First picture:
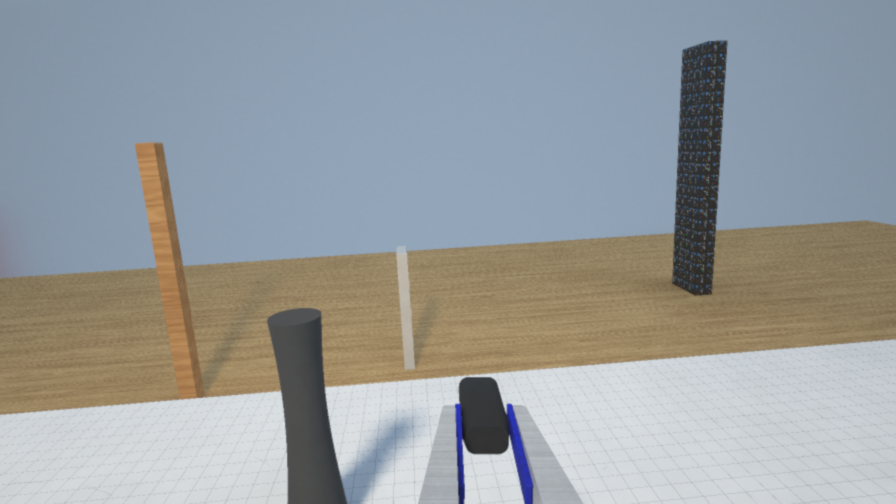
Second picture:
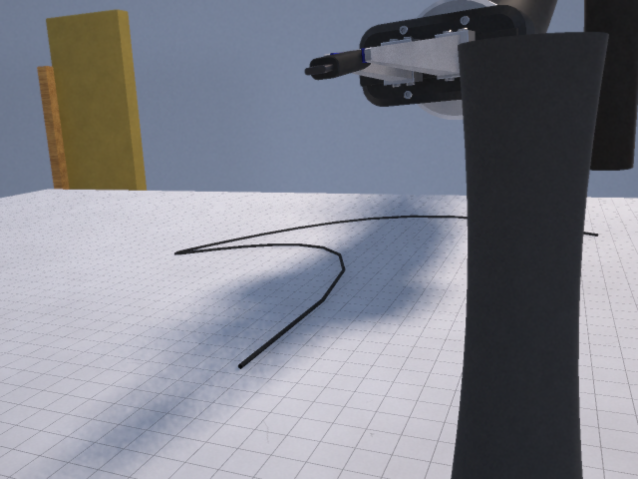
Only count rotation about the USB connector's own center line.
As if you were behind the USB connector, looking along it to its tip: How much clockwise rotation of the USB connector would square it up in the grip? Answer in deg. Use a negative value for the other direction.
0
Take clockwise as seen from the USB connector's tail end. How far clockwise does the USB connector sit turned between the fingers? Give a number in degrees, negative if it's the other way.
0
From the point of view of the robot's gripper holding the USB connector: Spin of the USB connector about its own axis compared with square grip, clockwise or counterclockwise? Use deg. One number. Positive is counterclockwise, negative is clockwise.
0
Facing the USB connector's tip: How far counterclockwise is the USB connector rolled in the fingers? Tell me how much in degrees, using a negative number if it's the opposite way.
0
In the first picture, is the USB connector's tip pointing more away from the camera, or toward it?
away
